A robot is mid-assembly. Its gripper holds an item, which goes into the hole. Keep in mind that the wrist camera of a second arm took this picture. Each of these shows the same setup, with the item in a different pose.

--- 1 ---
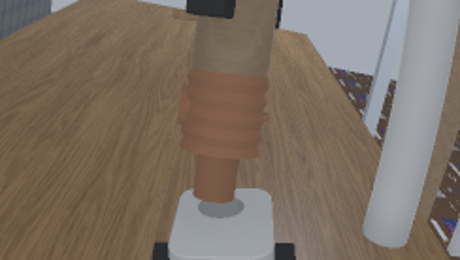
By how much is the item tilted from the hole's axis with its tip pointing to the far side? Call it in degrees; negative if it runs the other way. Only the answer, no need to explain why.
-13.1

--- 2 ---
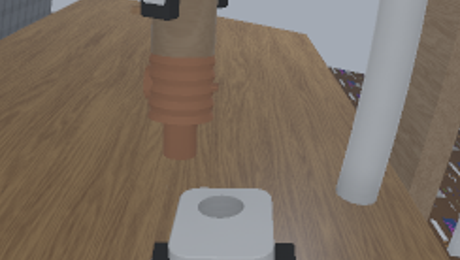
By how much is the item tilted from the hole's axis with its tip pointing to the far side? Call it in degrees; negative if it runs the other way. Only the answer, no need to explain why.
-6.2

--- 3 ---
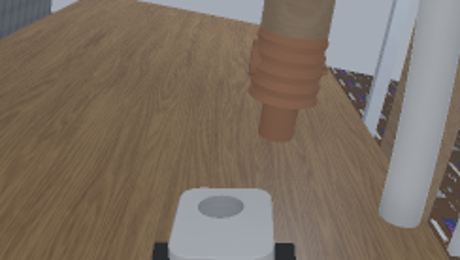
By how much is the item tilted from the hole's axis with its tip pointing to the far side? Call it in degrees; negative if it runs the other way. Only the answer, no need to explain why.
0.7

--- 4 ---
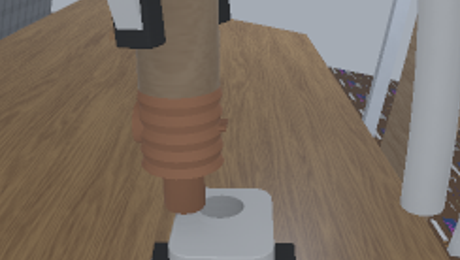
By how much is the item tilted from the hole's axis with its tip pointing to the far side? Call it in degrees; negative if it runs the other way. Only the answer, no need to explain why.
0.0

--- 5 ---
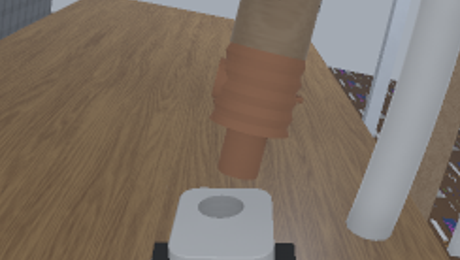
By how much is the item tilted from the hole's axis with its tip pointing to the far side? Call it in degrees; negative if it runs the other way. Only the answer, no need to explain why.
-10.9
